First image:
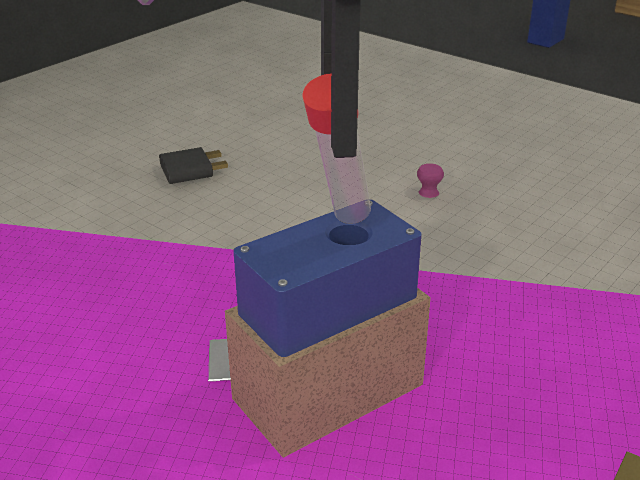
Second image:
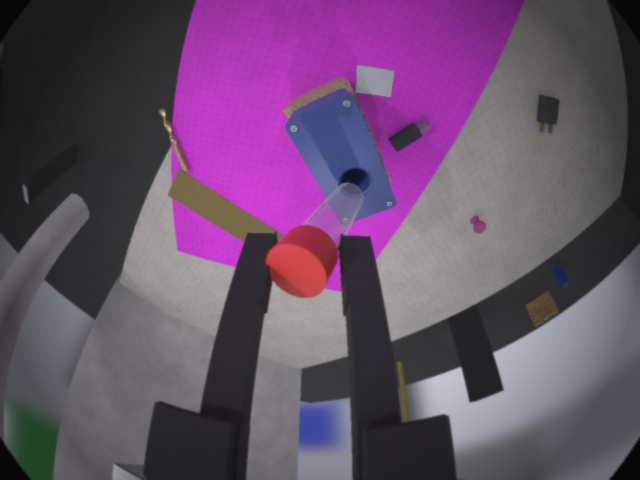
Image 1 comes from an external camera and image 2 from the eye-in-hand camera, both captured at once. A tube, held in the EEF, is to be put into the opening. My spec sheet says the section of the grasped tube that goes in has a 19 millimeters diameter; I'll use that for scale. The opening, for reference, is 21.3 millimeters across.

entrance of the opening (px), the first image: (348, 232)
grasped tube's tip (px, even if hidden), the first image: (352, 210)
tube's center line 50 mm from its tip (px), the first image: (339, 144)
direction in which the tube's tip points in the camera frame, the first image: [0.16, 0.59, 0.80]
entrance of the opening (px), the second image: (355, 183)
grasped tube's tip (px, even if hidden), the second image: (349, 196)
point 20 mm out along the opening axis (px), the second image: (359, 198)
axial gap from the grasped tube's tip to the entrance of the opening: 17.3 mm
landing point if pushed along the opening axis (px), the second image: (346, 183)
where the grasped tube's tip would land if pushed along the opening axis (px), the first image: (352, 238)
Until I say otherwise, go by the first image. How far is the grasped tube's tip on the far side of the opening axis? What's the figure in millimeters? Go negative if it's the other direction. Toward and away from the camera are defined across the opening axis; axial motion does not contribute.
-6.1
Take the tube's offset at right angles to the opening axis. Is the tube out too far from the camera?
No
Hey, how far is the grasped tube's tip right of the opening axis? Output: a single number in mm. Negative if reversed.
1.8
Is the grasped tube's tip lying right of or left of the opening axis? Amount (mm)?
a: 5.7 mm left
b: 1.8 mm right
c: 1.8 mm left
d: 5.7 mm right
b
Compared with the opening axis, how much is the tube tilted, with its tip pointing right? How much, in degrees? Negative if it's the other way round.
8.0
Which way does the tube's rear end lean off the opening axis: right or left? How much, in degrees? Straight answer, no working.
left, 8.0 degrees
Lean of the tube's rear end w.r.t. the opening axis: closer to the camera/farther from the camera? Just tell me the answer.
closer
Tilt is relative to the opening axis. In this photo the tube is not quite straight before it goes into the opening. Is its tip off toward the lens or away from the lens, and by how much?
Away from the lens, 20.9°
